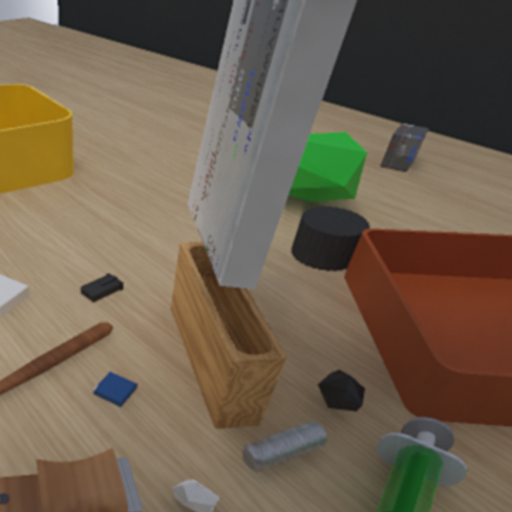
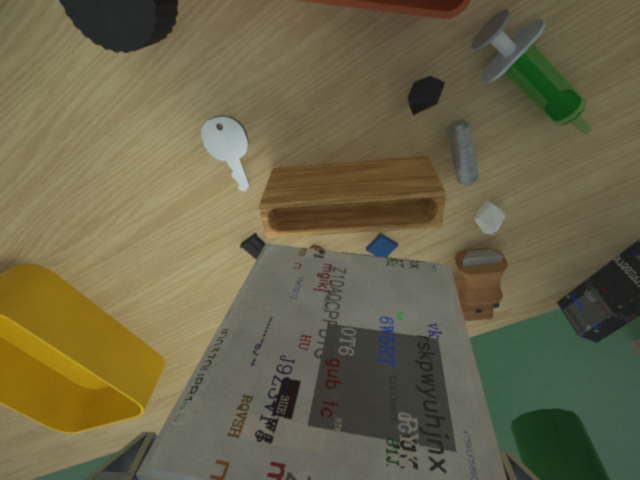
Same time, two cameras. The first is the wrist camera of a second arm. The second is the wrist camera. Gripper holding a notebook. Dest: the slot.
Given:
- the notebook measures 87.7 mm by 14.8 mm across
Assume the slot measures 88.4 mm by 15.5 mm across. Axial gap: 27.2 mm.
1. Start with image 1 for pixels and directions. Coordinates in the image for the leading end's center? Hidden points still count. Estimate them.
[215, 239]

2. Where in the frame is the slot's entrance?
[225, 291]

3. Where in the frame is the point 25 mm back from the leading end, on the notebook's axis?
[232, 178]

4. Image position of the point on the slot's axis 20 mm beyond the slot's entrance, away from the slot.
[234, 253]

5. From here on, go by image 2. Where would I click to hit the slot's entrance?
[350, 216]

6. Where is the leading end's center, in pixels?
[352, 264]

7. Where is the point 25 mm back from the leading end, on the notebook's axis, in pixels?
[347, 298]

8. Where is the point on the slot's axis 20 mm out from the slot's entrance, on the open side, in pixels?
[351, 239]

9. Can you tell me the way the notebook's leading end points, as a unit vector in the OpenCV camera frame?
[0.16, -0.51, 0.85]

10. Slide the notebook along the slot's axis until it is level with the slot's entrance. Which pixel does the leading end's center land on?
[351, 231]

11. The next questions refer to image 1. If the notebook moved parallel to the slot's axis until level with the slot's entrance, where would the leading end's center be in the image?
[205, 292]

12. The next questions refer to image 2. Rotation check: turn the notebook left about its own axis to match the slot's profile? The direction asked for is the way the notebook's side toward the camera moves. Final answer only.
Yes

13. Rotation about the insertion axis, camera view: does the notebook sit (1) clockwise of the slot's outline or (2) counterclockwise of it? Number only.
1

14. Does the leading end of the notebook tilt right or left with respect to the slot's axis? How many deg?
Right, 6 degrees

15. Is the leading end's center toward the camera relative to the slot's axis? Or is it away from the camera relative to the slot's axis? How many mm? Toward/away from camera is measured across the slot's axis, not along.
Away, 10 mm

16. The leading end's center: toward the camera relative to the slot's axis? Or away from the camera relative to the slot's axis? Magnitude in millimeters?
Away, 10 mm

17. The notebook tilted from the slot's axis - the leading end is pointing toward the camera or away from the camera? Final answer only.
Away

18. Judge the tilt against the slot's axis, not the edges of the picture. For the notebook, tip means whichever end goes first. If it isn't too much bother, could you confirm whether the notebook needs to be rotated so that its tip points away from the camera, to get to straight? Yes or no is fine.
No

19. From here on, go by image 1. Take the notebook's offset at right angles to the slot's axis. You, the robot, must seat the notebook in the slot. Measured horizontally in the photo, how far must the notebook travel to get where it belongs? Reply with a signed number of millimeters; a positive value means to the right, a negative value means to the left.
+9 mm

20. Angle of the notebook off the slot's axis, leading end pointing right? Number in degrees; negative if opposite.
-4

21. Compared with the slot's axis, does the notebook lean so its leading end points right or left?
Left
